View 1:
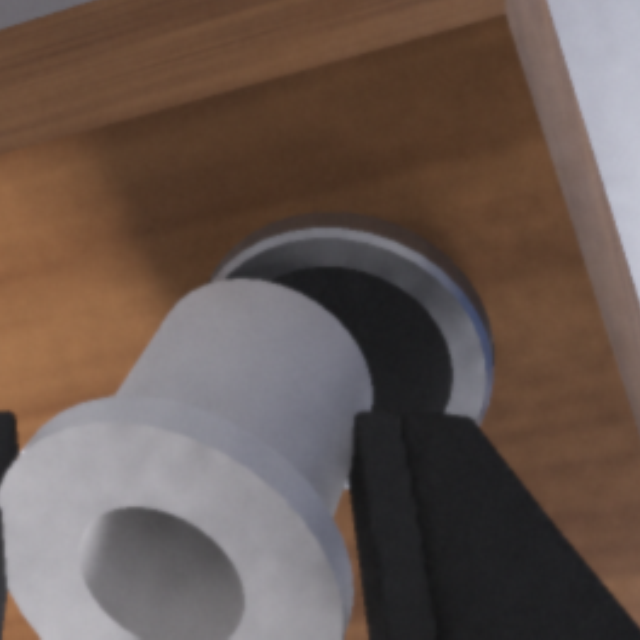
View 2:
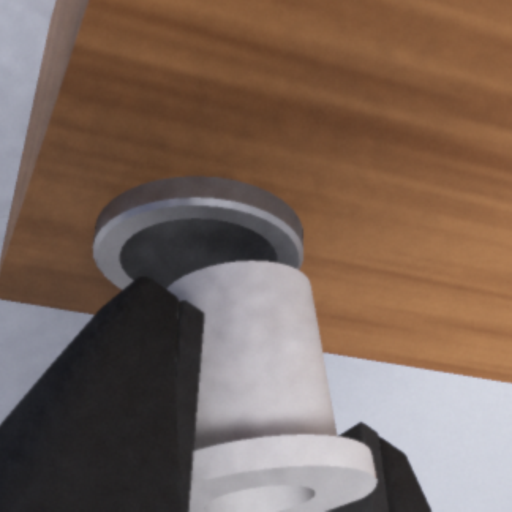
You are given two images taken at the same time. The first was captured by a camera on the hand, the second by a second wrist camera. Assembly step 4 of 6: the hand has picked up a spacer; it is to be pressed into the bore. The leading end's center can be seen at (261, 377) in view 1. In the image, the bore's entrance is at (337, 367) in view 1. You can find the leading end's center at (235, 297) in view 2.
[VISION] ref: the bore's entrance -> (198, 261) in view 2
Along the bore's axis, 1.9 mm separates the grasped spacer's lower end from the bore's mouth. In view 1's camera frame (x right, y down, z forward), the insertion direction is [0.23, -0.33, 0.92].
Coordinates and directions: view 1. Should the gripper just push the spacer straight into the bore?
Not yet. Tilt the spacer's back end 6° right and 4° towards the camera, pivoting on its leading end. Move the spacer 0.004 m right and 0.001 m towards the camera. Then push it straight in.
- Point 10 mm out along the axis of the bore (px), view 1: (313, 476)
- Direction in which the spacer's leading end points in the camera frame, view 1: [0.34, -0.36, 0.87]
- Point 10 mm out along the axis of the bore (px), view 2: (194, 377)
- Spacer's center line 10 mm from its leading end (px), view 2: (249, 415)
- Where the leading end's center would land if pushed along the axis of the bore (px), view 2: (235, 277)
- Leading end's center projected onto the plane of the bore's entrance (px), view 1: (267, 359)
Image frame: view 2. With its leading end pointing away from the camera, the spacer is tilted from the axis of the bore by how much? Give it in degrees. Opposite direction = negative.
-2
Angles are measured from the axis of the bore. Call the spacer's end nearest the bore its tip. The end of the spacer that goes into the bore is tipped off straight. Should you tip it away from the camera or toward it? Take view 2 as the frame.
away
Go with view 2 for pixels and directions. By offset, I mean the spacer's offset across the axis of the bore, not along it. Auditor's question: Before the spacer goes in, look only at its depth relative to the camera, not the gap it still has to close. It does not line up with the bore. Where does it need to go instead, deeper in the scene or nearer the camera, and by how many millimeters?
Nearer the camera, 3 mm
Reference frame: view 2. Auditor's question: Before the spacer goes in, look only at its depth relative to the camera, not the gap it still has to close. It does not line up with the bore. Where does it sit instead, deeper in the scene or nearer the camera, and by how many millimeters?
Deeper in the scene, 3 mm
